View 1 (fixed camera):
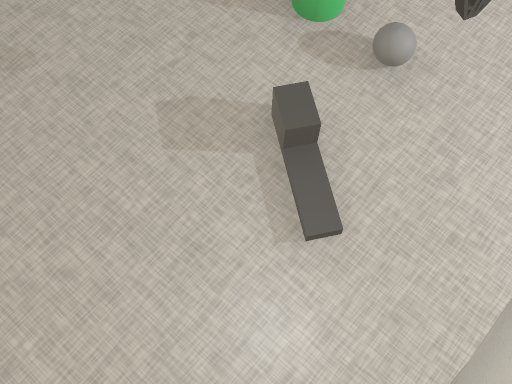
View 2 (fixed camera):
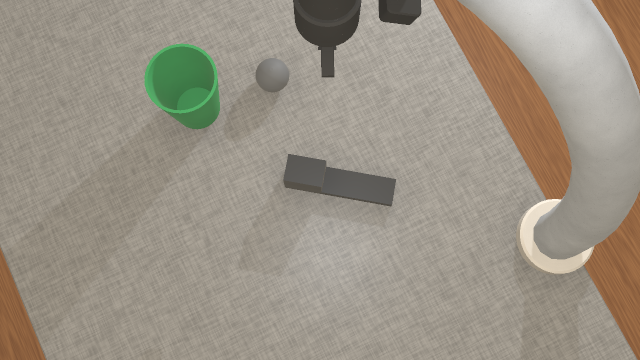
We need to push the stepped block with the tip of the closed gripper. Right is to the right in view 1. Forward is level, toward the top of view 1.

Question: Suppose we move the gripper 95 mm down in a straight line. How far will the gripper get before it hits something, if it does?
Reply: All the way
